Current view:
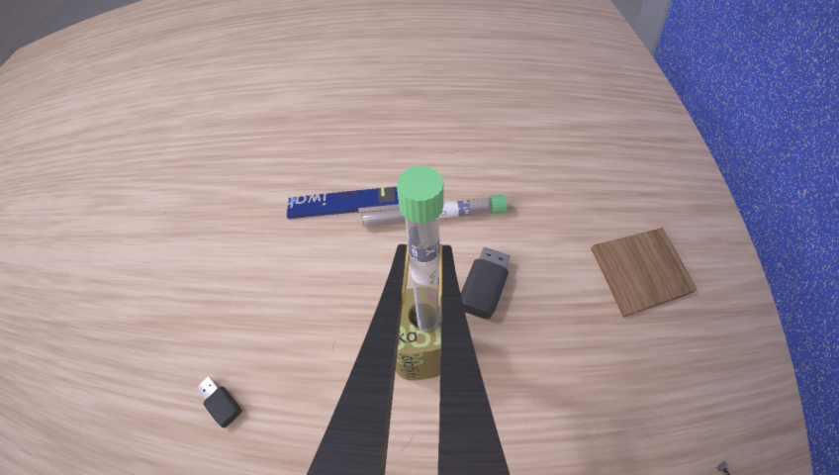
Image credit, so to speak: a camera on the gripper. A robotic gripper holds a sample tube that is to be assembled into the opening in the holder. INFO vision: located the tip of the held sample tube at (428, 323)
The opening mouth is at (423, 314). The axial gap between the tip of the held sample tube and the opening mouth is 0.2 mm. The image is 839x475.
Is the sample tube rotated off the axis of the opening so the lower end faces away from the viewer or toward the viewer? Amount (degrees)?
0°
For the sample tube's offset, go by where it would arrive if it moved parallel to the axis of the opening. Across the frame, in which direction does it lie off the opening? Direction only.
right
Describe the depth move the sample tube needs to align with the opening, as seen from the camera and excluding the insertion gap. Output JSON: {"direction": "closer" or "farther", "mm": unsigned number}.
{"direction": "farther", "mm": 4.8}
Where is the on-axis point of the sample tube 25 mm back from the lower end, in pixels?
(427, 302)
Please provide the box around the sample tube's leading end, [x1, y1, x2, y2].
[418, 314, 438, 332]
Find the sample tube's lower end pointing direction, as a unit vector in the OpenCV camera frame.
[0.04, 0.56, 0.83]
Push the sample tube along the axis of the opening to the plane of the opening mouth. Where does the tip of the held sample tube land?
(428, 323)
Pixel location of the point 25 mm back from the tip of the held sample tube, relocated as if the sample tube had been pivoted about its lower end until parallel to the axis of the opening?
(427, 301)
